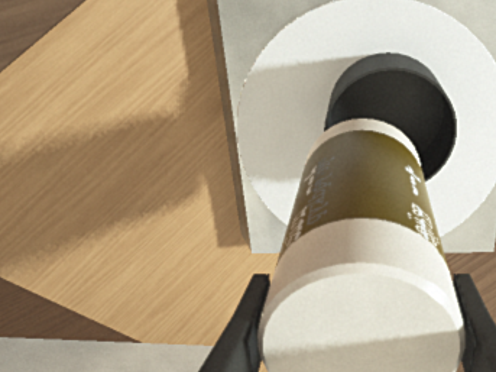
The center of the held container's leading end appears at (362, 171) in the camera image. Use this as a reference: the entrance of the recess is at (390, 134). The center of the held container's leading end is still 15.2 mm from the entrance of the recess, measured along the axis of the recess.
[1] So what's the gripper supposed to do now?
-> Move the held container 17 mm right and 15 mm to the near side. Then guide it straight in.

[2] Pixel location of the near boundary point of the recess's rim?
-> (386, 70)

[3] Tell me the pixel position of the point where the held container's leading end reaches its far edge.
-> (367, 216)

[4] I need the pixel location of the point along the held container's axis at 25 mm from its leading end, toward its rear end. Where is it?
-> (362, 193)

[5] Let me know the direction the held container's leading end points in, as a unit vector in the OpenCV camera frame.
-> [0.01, -0.43, 0.90]

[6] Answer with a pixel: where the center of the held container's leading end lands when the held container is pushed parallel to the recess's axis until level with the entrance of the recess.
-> (362, 160)

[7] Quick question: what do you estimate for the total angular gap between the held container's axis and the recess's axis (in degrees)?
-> 0
